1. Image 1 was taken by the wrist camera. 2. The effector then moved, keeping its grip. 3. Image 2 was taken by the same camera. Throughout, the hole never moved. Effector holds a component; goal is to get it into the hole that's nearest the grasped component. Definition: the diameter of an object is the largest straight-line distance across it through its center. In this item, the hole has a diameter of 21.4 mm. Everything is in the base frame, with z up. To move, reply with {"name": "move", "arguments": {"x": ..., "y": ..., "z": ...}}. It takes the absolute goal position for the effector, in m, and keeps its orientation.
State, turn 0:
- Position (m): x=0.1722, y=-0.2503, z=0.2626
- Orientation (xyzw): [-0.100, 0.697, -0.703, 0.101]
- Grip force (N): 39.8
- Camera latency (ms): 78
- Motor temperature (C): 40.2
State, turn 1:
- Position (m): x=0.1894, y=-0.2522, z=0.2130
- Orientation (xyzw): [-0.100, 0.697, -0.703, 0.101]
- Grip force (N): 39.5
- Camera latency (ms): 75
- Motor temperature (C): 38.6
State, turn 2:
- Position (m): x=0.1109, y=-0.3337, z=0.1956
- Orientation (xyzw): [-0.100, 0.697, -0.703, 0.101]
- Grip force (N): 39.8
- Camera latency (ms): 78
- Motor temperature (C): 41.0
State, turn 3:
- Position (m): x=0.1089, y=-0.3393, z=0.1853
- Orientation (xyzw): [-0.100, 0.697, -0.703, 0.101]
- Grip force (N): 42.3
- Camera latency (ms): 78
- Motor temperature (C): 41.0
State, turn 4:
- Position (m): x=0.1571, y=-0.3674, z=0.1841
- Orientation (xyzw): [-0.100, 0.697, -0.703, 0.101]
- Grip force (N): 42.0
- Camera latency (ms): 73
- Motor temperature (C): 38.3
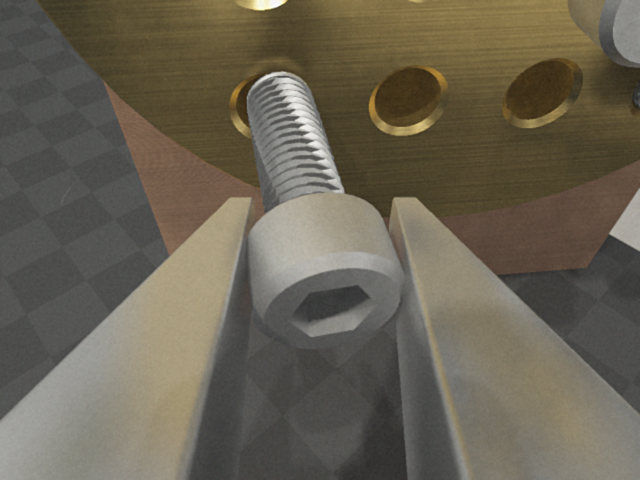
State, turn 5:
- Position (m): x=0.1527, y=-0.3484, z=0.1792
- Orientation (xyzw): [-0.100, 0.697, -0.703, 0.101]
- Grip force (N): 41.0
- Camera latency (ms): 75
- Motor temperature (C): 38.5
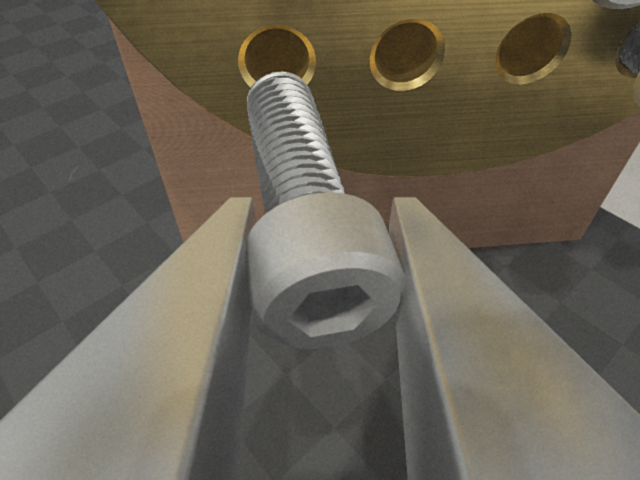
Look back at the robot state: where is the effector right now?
x=0.1527, y=-0.3484, z=0.1792
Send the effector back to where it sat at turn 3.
{"name": "move", "arguments": {"x": 0.1089, "y": -0.3393, "z": 0.1853}}
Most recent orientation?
[-0.100, 0.697, -0.703, 0.101]
